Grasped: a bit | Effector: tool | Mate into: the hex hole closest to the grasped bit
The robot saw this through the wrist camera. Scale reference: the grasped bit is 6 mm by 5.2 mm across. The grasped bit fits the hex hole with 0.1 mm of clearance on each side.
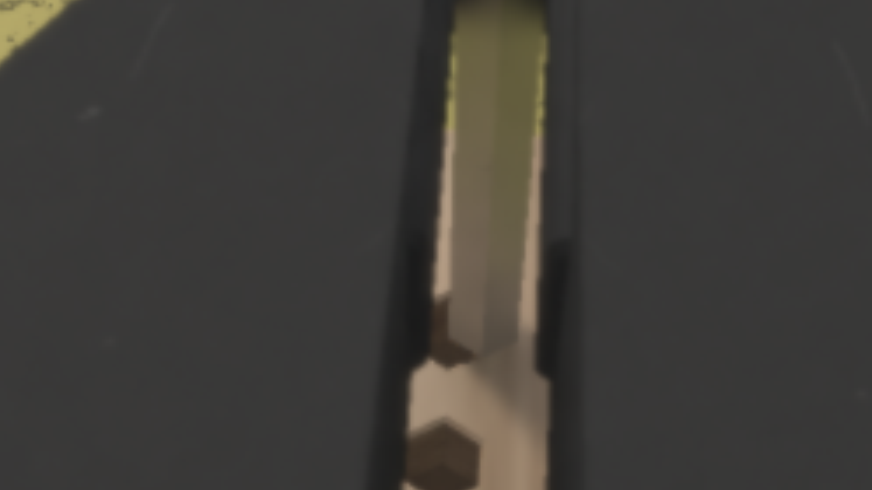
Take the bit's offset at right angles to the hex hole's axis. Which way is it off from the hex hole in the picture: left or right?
Right
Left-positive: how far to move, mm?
3 mm
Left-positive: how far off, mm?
-3 mm
